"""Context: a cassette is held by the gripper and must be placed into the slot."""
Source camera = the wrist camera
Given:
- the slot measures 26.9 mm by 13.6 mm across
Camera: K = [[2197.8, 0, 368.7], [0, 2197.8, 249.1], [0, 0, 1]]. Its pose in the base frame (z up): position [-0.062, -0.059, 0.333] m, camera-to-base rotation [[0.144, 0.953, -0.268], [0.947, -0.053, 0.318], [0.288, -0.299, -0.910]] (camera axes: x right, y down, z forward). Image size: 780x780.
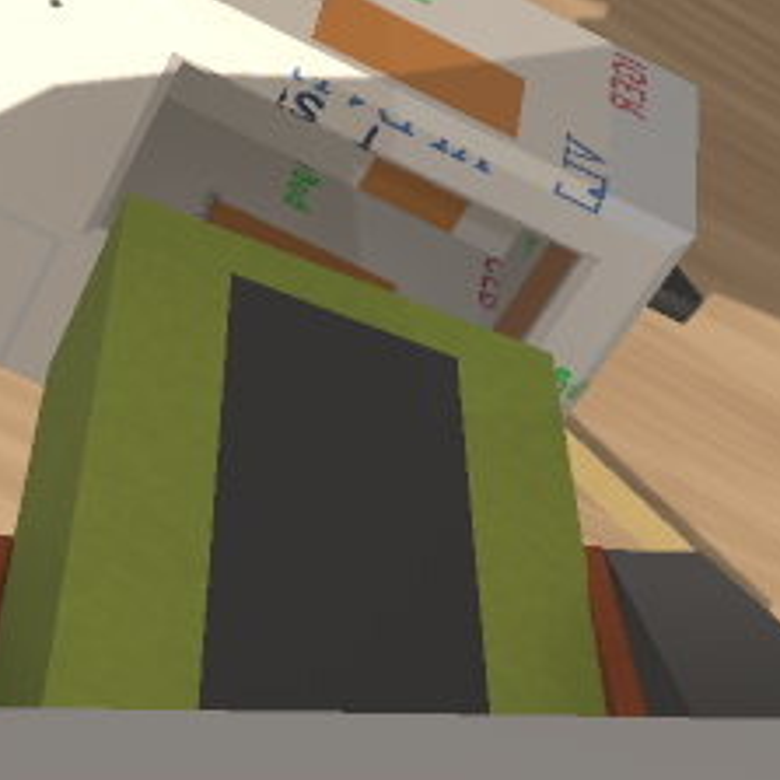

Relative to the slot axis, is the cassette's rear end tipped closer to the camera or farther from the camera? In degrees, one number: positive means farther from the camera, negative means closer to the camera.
-6
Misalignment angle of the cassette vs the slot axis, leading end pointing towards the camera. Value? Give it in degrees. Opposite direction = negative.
-6
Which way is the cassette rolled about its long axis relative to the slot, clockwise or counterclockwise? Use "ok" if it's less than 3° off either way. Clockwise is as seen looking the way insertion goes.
ok
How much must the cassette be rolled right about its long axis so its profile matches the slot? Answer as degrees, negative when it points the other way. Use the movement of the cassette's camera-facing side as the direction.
2
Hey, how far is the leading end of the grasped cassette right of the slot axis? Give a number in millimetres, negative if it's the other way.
-0.4
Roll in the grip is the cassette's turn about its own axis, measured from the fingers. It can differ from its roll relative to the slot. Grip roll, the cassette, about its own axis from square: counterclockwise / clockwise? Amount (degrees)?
clockwise, 22°
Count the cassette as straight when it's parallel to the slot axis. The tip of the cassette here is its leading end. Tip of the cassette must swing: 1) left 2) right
2
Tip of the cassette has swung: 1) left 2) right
1
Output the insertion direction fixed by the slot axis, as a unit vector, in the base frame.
[-0.73, 0.42, -0.55]
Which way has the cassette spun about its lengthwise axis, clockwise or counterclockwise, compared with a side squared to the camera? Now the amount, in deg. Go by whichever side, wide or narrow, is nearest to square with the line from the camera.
clockwise, 22°
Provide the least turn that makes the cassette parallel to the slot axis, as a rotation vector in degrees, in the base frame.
[6, 4, -5]
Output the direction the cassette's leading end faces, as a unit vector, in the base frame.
[-0.71, 0.29, -0.64]
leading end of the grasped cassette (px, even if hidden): [300, 355]
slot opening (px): [335, 248]
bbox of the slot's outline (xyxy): [95, 67, 582, 415]
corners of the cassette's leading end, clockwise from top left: [135, 200], [536, 352], [452, 498], [63, 358]
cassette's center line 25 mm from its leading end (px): [294, 642]
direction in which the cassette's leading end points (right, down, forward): [-0.02, -0.50, 0.87]
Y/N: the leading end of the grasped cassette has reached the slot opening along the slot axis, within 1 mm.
no
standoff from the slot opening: 10.9 mm
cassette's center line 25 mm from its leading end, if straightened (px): [217, 664]
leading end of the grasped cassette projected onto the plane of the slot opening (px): [328, 250]
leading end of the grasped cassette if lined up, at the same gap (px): [308, 353]
